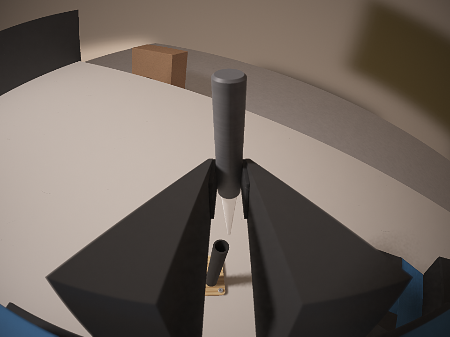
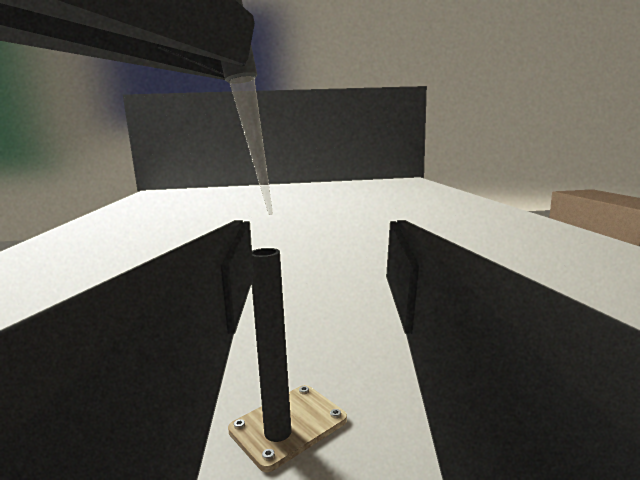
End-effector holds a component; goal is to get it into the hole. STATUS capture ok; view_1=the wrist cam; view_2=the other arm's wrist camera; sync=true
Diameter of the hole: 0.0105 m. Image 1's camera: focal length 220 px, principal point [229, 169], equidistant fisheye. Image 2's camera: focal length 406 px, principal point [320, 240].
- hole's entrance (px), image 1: [221, 246]
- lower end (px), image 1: [229, 234]
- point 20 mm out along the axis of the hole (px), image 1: [224, 234]
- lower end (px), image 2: [270, 214]
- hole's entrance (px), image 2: [264, 252]
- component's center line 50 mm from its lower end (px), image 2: [244, 91]
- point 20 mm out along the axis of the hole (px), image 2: [261, 206]
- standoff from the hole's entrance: 16.9 mm
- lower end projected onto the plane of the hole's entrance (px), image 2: [273, 253]
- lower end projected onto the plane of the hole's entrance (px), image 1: [225, 244]
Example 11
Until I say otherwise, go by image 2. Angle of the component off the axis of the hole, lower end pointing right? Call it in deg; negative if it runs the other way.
8.1
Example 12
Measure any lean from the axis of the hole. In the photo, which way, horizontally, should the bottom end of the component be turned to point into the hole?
Left
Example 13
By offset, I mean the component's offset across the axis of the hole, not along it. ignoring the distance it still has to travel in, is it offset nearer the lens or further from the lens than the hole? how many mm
nearer the lens, 2.5 mm
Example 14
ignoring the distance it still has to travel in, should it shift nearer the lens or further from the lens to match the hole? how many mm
further from the lens, 2.5 mm
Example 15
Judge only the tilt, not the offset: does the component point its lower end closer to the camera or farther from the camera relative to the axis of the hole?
closer
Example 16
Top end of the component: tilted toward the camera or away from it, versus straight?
Away
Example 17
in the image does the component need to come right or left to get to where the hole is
left
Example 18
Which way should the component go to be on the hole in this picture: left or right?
left
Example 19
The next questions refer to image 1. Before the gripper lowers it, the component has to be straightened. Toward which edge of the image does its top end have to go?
Right
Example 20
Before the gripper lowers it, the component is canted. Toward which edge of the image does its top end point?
Left
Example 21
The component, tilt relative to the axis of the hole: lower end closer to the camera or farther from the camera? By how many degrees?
farther, 6.7°
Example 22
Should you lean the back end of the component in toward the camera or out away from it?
away
